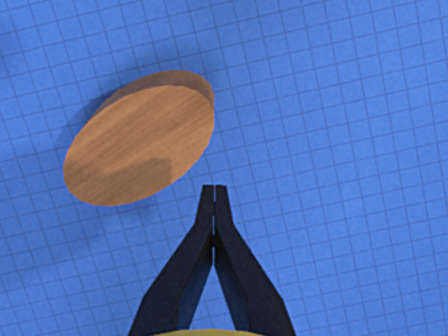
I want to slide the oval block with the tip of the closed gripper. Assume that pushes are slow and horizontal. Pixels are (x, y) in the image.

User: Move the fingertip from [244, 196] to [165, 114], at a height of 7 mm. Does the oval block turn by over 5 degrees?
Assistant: Yes.
